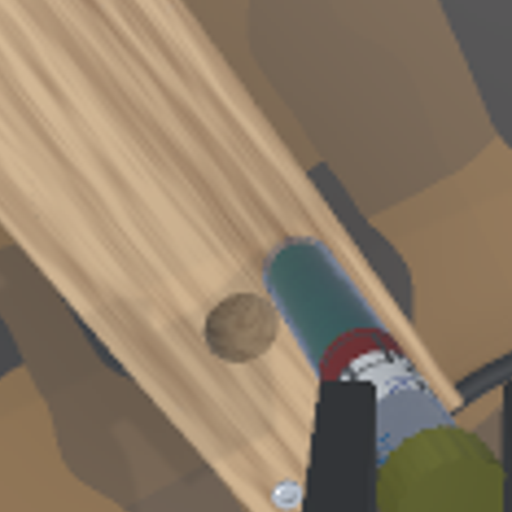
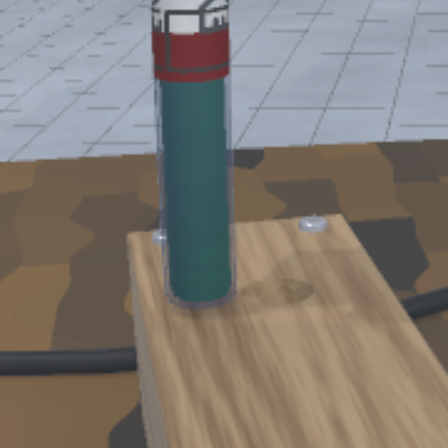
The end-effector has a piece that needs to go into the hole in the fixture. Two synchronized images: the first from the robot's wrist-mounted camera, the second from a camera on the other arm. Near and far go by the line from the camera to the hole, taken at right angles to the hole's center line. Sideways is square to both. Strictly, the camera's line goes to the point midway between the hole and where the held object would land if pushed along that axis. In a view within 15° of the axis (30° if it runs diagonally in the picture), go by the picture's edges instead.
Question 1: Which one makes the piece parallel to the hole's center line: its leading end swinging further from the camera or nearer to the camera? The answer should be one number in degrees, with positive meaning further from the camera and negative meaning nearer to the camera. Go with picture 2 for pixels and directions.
-1

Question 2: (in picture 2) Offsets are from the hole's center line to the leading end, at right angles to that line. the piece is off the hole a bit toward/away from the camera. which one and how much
toward, 4.2 mm

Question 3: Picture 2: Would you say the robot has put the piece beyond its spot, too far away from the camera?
No

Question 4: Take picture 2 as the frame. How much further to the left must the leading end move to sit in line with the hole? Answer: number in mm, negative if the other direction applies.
-9.8

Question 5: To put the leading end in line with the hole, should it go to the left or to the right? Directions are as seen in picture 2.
Right
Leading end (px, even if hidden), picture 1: (296, 267)
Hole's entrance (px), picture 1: (241, 328)
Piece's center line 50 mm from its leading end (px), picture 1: (423, 462)
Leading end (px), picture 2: (201, 297)
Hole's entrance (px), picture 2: (276, 291)
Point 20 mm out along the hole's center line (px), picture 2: (271, 144)
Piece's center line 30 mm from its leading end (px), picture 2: (191, 66)
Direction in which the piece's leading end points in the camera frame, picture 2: [-0.02, 0.93, 0.36]
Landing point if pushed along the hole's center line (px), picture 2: (201, 307)
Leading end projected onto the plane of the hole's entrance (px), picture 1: (293, 263)

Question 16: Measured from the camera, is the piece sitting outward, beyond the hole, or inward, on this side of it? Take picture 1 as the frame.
Inward

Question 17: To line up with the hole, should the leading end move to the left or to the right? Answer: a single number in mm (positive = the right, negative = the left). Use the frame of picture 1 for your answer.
-9.9
